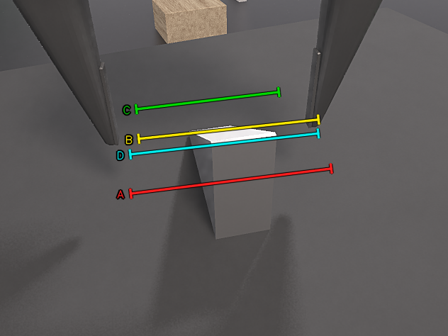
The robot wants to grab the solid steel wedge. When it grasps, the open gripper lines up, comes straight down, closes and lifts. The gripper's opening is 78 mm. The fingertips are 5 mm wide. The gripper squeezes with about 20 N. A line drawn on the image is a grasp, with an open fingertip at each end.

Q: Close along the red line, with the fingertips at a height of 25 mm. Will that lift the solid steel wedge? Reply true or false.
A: true
